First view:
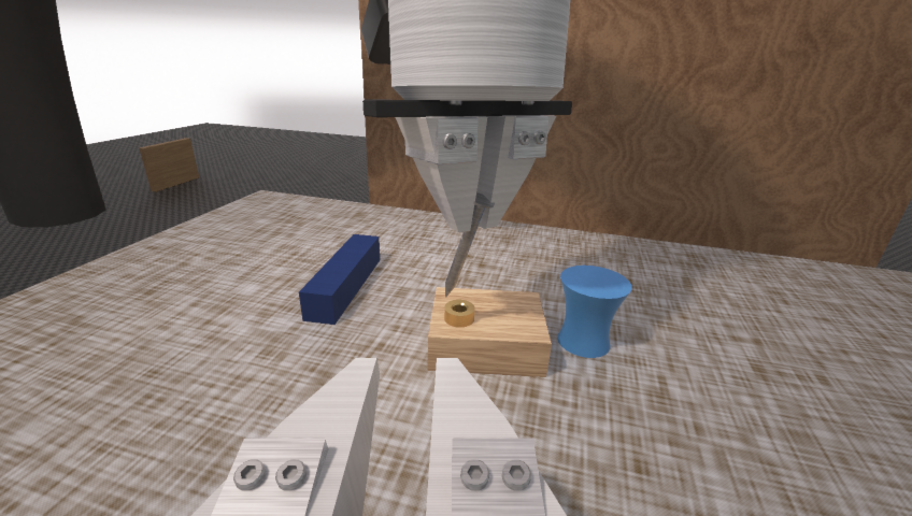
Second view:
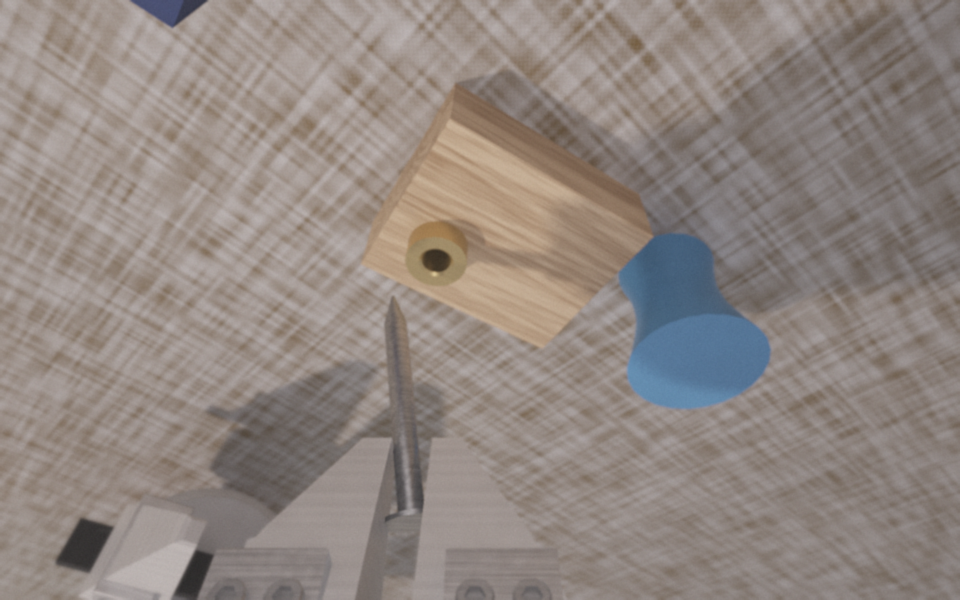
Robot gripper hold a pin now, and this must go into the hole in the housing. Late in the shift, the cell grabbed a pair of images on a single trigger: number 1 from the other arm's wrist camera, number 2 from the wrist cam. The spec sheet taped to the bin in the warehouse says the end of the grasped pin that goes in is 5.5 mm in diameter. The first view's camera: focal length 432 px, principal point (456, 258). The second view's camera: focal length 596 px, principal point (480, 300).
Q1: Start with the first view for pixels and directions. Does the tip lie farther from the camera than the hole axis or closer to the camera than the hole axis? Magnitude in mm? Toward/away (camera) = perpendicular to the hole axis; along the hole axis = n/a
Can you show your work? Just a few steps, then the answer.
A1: The first view: tip at (445, 296), hole at (459, 307)
The second view: tip at (393, 296), hole at (436, 262)
Let g be the gap along the axis, d the offset away from the first view's camera, and s the offset to the right in the first view
s ≈ -7.4 mm
In the first view it looks 5.0 mm out along the axis: 0.85 g + 0.53 d + 0.01 s = 5.0
In the second view it looks 9.9 mm out along the axis: 0.62 g - 0.73 d + 0.28 s = 9.9
Solving: g = 10.6 mm, d = -7.4 mm
So: 7.4 mm closer

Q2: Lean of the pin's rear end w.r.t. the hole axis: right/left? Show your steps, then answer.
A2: Tip at (445, 296)
50 mm back along its center line: (477, 211)
If it were straight, that would be at (448, 202)
The difference has a component of 28.9 px right
At about 2.22 px/mm, that's 28.9 / 2.22 = 13.0 mm
Its rear end leans asin(13.0 / 50) = 15° that way, so its tip points left
So: Right

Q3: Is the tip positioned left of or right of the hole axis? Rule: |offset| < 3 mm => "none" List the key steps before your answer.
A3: Tip at (445, 296), hole at (459, 307)
Gap along the axis ≈ 10.7 mm
Pushed straight in, it lands at (445, 314)
Its miss has a component of 14.2 px left
Scale that way ≈ 1.91 px/mm
Offset = 14.2 / 1.91 = 7.4 mm
So: Left

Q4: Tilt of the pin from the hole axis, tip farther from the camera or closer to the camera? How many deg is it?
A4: 6 deg farther

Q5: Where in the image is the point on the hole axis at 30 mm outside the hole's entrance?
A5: (462, 256)

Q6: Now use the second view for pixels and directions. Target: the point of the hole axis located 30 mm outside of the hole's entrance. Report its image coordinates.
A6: (425, 344)

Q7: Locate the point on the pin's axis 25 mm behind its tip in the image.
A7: (400, 384)

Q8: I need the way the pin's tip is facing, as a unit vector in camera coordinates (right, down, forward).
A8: [-0.15, -0.80, 0.58]

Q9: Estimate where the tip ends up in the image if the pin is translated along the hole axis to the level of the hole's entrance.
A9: (398, 270)
